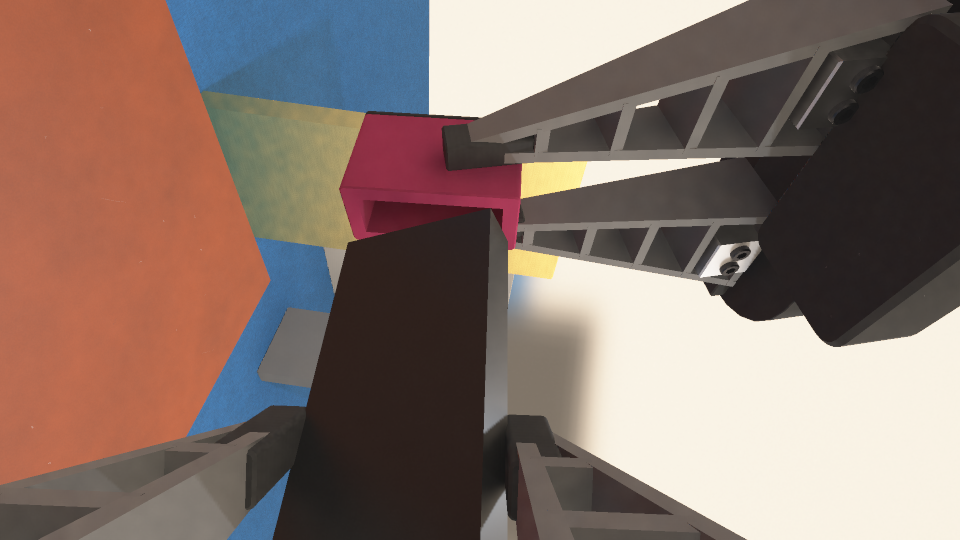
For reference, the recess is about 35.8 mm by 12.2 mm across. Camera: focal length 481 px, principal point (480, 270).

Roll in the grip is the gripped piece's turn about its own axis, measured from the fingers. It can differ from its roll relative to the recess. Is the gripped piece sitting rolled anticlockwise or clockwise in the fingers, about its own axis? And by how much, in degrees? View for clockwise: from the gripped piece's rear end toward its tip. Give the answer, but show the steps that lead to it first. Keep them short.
Across its tip, its midline runs from (363, 254) to (497, 224)
Square in the fingers, that would run from (352, 237) to (502, 242)
So it's rolled about 22° anticlockwise
So: anticlockwise, 22°
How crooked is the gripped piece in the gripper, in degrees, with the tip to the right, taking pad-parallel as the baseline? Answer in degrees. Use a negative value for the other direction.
0
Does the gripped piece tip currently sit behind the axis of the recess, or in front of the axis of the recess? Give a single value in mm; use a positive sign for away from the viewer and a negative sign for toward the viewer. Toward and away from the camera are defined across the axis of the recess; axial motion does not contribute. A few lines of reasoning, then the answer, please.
Tip at (427, 240), recess at (431, 220)
Gap along the axis ≈ 11.9 mm
Pushed straight in, it lands at (434, 202)
Its miss has a component of 18.7 px toward the viewer
Scale that way ≈ 2.71 px/mm
Offset = 18.7 / 2.71 = 6.9 mm
So: -6.9
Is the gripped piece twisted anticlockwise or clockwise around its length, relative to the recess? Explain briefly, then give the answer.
Across its tip, its midline runs from (363, 254) to (497, 224)
Matched to the recess, that would run from (352, 237) to (502, 242)
So it's rolled about 22° anticlockwise
So: anticlockwise
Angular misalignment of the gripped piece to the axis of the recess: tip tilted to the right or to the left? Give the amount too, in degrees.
left, 2°
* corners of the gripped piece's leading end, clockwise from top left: (350, 241), (489, 208), (505, 238), (374, 267)
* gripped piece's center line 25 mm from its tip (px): (414, 338)
